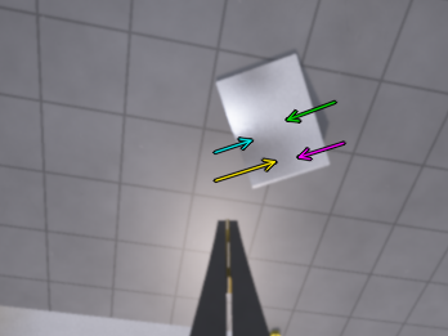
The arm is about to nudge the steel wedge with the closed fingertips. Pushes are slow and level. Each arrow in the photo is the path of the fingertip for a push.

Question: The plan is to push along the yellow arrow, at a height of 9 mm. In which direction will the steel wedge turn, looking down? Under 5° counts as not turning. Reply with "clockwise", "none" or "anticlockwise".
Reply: anticlockwise
